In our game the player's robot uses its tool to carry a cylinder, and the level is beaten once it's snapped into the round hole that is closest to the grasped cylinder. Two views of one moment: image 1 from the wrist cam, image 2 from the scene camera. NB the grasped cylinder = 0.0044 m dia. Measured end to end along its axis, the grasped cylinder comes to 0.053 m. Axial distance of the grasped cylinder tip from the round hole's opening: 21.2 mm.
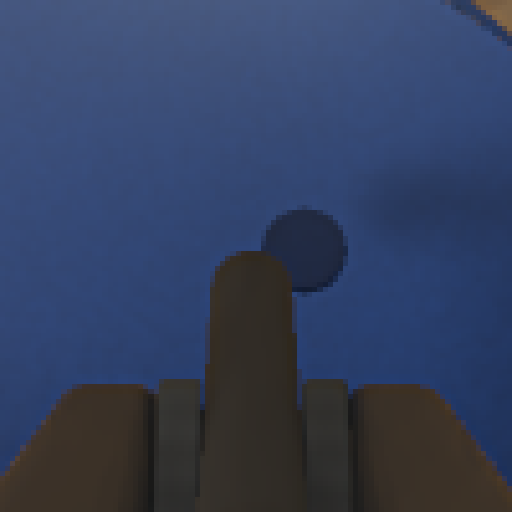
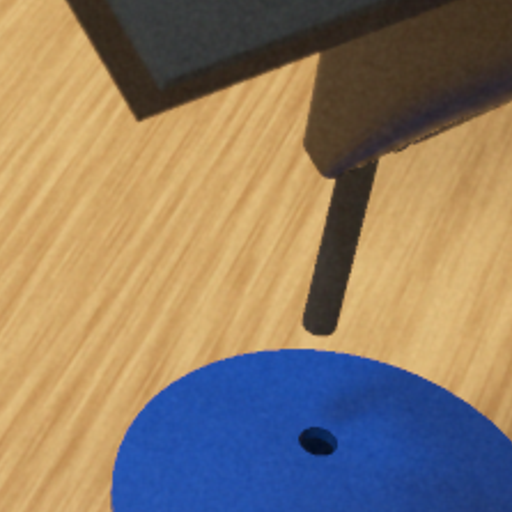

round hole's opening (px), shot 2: (318, 441)
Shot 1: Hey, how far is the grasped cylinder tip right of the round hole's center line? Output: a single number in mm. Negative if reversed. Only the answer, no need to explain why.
-3
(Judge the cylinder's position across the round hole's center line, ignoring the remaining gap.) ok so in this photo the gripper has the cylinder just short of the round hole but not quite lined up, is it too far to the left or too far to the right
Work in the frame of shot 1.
too far to the left
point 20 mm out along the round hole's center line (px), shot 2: (344, 331)
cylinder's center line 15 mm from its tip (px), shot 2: (340, 236)
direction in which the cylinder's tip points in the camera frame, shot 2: [-0.07, 0.74, 0.67]
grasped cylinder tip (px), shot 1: (251, 289)
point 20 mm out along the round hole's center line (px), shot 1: (310, 315)
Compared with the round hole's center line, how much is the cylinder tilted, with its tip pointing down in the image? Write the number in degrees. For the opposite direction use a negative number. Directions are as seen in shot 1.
-0.7
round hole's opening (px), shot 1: (304, 250)
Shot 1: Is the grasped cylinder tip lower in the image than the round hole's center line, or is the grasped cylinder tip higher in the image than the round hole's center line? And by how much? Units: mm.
2 mm higher
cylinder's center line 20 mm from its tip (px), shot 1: (252, 373)
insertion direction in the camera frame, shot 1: [0.00, -0.06, 1.00]
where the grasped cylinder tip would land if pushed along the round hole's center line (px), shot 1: (251, 224)
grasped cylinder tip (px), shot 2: (318, 325)
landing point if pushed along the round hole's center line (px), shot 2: (291, 442)
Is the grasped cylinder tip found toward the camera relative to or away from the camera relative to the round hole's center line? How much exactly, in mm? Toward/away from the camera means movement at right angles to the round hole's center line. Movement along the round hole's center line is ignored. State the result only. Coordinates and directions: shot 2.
1 mm toward
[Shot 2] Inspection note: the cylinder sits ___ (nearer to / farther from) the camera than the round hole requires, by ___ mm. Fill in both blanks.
Nearer to, 1 mm
